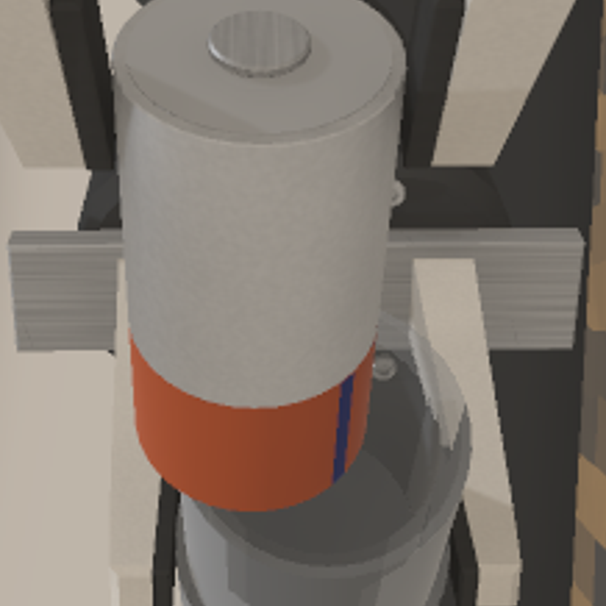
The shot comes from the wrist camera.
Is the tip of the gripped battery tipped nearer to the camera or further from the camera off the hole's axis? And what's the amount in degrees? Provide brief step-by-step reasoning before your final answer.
Tip at (250, 411)
50 mm back along its center line: (259, 49)
If it were straight, that would be at (250, 133)
The difference has a component of 93.3 px further from the camera
At about 8.94 px/mm, that's 93.3 / 8.94 = 10.4 mm
Its rear end leans asin(10.4 / 50) = 12° that way, so its tip points nearer to the camera
Final answer: nearer, 12 degrees
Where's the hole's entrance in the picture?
(322, 426)
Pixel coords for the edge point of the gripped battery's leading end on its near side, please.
(243, 513)
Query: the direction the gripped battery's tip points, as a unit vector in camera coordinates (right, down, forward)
[-0.02, 0.80, 0.59]
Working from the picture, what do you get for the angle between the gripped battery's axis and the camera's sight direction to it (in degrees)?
38 degrees
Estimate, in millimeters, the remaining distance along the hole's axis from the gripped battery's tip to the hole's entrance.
2.6 mm
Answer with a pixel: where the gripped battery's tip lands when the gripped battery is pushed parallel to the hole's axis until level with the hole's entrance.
(250, 422)
